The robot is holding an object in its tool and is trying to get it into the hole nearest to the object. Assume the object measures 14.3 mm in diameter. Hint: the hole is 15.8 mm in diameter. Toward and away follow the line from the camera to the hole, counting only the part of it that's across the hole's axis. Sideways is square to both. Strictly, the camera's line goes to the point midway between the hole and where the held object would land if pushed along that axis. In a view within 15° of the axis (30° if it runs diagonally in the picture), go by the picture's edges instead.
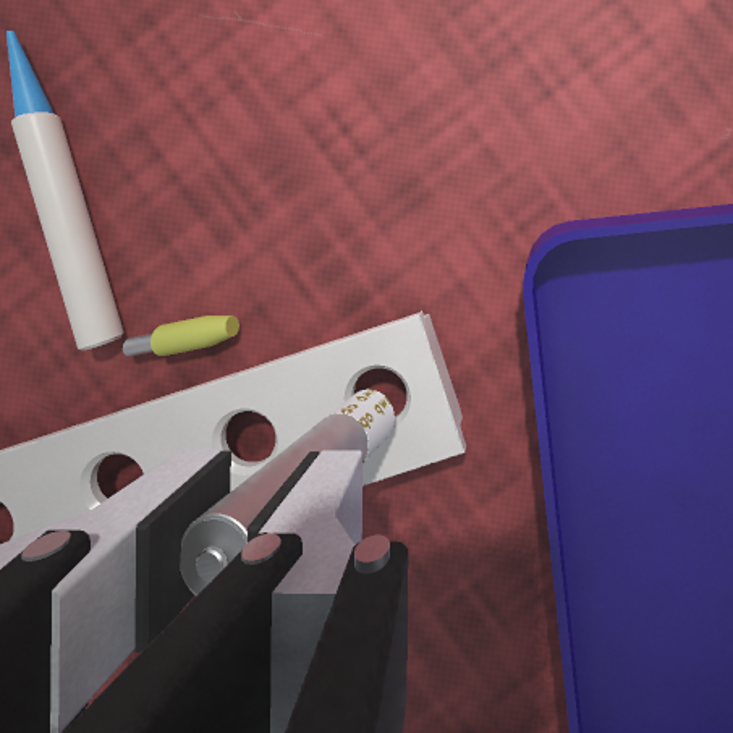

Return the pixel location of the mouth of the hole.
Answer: (377, 398)

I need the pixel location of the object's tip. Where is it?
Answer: (370, 416)

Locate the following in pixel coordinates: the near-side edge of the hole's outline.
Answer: (393, 375)

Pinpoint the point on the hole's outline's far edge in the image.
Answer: (361, 421)

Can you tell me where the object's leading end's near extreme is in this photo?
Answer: (385, 394)

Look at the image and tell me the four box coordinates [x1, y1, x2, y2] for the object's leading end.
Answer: [345, 389, 395, 443]

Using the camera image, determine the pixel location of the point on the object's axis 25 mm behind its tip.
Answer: (311, 470)

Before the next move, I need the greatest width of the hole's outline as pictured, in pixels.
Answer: 56

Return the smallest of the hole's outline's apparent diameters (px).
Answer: 56

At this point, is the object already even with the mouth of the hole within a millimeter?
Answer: no

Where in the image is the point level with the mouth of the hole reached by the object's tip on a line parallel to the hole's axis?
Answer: (377, 405)

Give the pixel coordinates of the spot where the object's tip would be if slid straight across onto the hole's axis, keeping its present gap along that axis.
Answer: (370, 408)

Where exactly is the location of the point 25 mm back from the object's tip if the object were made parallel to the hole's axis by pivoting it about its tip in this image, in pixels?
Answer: (326, 477)

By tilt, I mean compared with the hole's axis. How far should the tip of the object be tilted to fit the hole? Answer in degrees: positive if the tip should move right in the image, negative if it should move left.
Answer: -8°

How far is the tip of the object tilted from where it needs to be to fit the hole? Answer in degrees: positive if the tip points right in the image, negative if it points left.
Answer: +8°

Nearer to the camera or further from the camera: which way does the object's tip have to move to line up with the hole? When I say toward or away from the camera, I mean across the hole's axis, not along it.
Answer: nearer

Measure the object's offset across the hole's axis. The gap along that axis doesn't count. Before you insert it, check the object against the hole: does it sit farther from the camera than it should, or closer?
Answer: Farther

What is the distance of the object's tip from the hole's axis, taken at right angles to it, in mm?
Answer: 2
